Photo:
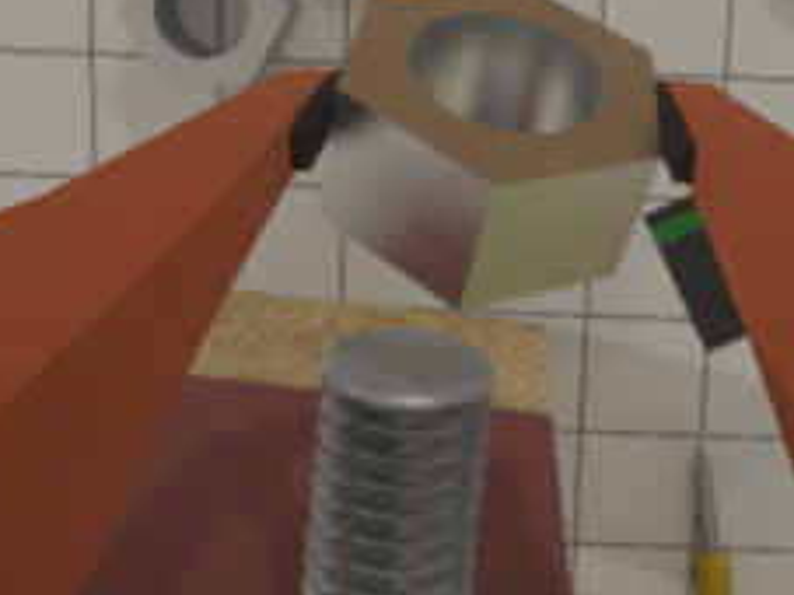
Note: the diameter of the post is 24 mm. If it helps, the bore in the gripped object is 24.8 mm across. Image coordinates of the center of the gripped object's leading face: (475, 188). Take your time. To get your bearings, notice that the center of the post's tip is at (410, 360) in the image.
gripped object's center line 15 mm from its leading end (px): (498, 102)
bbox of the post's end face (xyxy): [329, 328, 489, 397]
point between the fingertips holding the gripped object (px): (497, 89)
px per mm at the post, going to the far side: 3.1
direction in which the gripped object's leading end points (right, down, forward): [-0.21, 0.79, 0.57]
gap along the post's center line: 24 mm
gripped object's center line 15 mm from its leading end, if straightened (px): (487, 79)
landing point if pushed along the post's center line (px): (456, 354)

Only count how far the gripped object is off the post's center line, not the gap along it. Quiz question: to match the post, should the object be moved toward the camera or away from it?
Toward it

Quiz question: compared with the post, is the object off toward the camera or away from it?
Away from it

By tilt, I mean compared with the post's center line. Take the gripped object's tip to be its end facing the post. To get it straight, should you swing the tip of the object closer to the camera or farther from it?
closer

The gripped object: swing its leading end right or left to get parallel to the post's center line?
right

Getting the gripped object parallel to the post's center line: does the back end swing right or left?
left
